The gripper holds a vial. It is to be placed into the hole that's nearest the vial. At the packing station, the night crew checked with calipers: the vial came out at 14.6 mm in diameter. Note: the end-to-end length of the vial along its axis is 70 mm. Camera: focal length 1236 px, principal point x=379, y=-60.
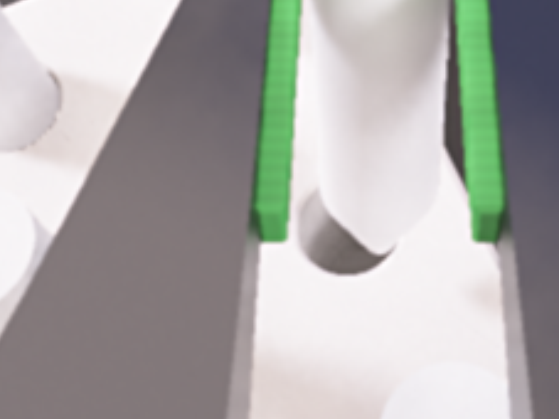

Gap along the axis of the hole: 11.4 mm
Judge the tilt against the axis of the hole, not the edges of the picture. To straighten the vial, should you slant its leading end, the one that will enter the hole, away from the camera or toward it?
away
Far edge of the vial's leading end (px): x=375, y=229
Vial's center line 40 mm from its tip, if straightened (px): x=336, y=107
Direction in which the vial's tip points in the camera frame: [0.00, 0.71, 0.70]
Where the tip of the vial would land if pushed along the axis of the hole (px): x=388, y=269
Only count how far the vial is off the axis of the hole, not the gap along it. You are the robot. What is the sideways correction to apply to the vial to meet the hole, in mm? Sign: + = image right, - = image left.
-3.1 mm
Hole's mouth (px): x=348, y=222
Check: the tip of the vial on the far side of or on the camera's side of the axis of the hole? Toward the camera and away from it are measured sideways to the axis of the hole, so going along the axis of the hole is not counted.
Camera's side
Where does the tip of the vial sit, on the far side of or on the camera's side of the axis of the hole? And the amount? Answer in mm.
Camera's side, 8.5 mm
